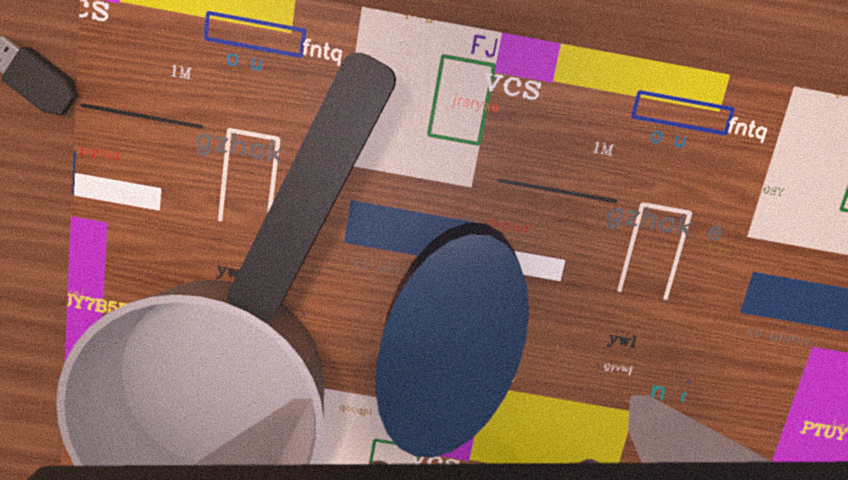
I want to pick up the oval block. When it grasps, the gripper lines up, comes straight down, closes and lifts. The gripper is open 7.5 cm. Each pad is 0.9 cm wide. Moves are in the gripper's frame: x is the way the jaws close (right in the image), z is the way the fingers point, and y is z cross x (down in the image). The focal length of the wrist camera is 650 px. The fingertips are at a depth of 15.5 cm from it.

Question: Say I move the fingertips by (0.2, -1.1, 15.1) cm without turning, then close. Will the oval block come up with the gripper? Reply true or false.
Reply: false
